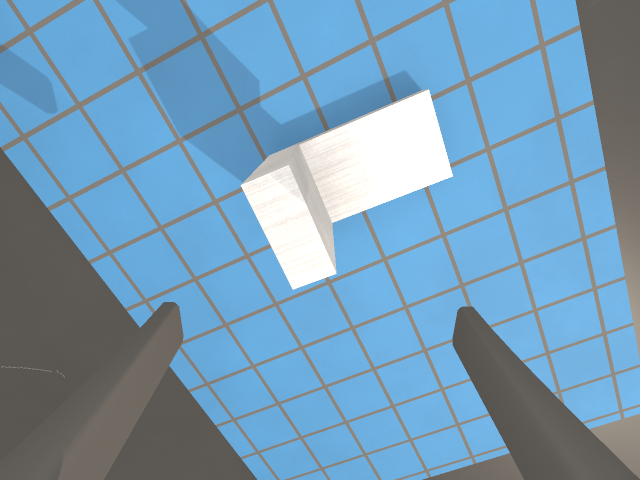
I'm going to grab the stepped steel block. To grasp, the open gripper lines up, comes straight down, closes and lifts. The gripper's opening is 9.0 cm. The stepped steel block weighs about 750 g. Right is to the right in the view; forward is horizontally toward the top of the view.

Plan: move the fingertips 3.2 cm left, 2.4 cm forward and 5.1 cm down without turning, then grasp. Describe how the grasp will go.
It's held firmly, and lifts cleanly.

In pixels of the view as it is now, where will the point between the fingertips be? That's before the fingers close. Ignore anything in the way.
(246, 210)

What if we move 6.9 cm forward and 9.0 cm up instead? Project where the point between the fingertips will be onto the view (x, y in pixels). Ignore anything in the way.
(280, 75)

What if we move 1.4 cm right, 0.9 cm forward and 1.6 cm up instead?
(366, 329)

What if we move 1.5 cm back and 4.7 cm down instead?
(319, 292)

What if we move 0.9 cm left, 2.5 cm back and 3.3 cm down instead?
(298, 327)

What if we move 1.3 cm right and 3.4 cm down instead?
(349, 275)

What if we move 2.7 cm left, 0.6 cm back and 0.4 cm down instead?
(241, 331)

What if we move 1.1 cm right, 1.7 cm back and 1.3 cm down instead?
(346, 341)

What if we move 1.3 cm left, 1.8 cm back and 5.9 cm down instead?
(292, 285)
